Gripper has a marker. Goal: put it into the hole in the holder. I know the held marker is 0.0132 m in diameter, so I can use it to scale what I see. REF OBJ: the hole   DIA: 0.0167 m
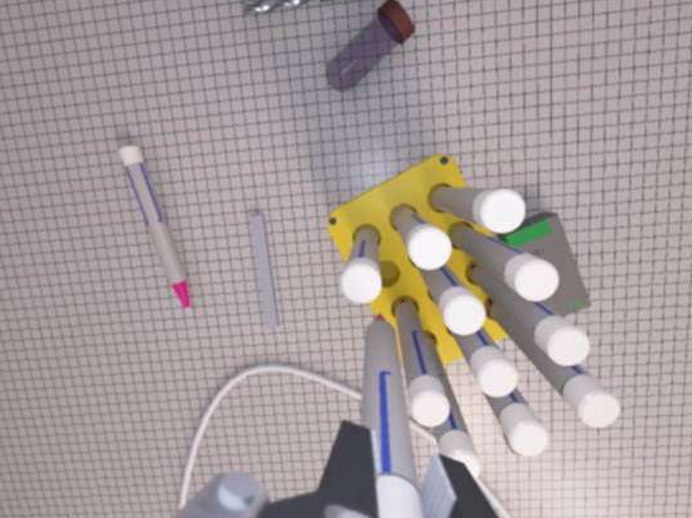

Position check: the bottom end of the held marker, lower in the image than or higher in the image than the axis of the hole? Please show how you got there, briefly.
Leading end at (379, 313), hole at (386, 274)
Gap along the axis ≈ 43.0 mm
Pushed straight in, it lands at (378, 289)
Its miss has a component of 15.7 px toward the bottom of the picture
Scale that way ≈ 1.6 px/mm
Offset = 15.7 / 1.6 = 9.8 mm
Final answer: lower
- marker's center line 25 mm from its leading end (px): (380, 332)
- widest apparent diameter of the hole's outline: 28 px
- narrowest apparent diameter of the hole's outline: 27 px
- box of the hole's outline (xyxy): [372, 260, 399, 287]
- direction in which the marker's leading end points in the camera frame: [0.06, -0.18, 0.98]
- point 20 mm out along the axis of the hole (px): (387, 282)
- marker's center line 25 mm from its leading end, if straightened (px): (380, 332)
